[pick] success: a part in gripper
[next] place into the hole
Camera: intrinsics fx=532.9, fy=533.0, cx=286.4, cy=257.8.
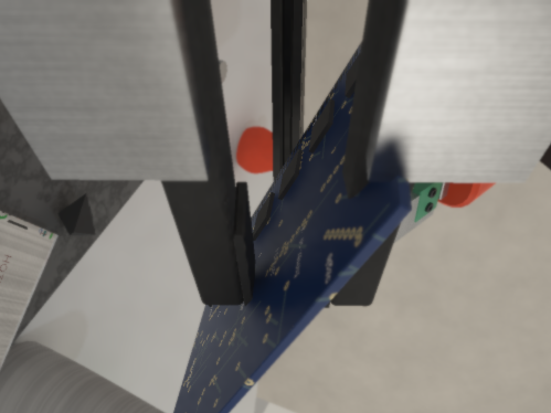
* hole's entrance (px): (285, 165)
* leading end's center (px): (283, 171)
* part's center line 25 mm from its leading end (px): (271, 232)
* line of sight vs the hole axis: 33°
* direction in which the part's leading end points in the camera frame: [0.11, -0.67, 0.74]

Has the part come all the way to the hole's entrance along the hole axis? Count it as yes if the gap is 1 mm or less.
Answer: no
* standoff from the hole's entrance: 11.8 mm
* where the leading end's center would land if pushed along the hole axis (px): (287, 147)
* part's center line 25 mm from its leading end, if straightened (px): (274, 232)

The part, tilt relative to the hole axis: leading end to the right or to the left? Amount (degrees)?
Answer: 1° right

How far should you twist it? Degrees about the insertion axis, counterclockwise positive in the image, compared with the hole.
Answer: +28

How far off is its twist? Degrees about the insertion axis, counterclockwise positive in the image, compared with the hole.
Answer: -28

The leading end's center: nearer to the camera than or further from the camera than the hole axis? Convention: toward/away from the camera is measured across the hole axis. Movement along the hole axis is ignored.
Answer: nearer

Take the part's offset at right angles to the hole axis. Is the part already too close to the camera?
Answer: Yes

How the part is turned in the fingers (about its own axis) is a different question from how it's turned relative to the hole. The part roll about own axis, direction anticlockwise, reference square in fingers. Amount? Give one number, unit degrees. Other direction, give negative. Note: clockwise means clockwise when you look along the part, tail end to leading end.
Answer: -28
